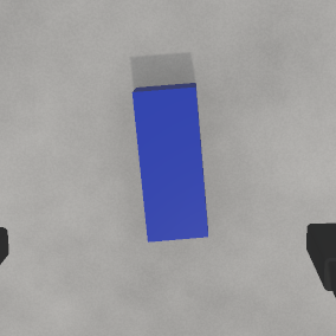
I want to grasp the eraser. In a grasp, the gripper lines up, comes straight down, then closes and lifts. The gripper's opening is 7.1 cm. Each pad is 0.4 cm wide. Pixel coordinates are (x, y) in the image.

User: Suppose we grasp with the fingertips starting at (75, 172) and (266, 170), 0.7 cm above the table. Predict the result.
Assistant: It's held firmly, and lifts cleanly.
